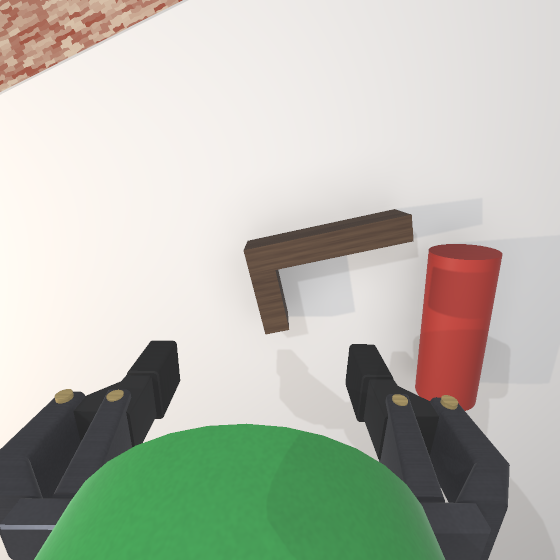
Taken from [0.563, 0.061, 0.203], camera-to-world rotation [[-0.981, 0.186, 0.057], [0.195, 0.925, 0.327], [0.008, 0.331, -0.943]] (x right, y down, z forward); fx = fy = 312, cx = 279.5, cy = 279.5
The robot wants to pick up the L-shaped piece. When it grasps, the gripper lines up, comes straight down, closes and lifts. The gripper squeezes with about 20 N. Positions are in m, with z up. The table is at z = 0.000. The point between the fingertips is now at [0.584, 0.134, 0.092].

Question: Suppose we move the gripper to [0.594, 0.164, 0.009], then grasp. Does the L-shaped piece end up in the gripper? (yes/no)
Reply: no

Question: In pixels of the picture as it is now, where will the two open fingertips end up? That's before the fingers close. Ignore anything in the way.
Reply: [213, 332] and [313, 334]
